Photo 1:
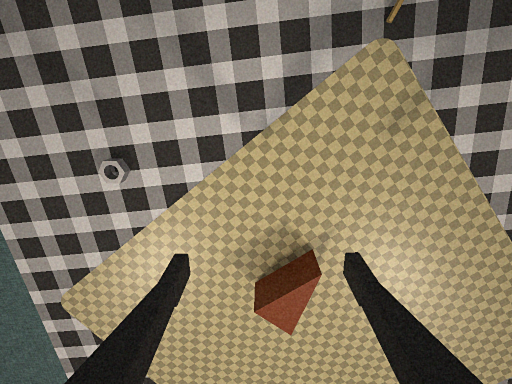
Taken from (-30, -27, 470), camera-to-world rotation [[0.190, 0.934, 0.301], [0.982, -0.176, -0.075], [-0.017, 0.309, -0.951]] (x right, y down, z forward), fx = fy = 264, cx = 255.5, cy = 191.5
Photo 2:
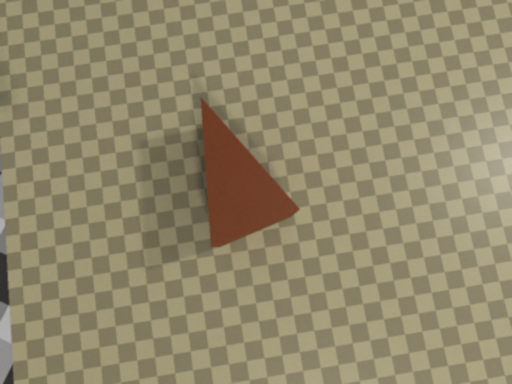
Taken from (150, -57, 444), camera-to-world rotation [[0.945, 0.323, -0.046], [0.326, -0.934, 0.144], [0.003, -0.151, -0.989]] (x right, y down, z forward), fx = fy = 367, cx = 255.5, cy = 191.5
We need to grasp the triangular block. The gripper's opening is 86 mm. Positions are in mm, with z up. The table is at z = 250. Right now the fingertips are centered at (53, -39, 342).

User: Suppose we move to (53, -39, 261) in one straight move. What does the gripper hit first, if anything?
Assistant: Nothing

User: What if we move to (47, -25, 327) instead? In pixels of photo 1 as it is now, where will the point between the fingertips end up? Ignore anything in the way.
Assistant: (286, 236)

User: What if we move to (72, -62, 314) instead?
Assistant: (237, 269)

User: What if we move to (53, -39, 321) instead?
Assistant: (264, 244)

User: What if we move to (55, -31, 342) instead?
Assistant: (281, 264)

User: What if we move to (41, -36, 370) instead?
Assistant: (270, 273)

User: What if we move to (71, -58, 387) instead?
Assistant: (232, 365)

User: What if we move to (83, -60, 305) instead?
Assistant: (244, 273)

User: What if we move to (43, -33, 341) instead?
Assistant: (274, 245)
